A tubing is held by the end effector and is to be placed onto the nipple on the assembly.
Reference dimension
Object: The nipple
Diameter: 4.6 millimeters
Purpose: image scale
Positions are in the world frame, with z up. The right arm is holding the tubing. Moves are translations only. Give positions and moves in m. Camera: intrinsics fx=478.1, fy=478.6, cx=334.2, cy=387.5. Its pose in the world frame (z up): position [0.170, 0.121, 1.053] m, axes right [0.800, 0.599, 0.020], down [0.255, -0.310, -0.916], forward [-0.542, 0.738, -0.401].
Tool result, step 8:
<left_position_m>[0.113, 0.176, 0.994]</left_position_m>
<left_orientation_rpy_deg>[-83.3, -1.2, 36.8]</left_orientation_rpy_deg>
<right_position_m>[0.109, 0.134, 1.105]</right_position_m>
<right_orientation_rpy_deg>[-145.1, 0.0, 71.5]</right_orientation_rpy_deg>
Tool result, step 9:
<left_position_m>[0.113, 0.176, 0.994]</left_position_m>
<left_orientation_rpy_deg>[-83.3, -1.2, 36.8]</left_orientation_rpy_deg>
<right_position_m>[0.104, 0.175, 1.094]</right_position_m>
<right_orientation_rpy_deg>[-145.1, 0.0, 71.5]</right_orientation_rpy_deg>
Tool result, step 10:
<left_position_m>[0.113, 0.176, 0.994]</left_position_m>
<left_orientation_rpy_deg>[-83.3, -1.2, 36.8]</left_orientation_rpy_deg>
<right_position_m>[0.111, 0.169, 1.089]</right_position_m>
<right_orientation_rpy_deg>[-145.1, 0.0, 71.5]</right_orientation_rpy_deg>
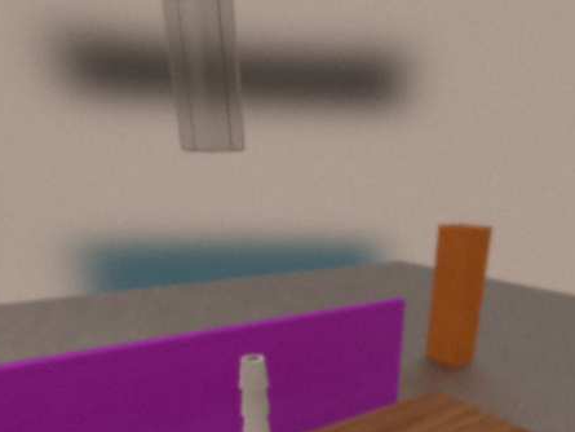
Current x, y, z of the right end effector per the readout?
[0.111, 0.169, 1.089]
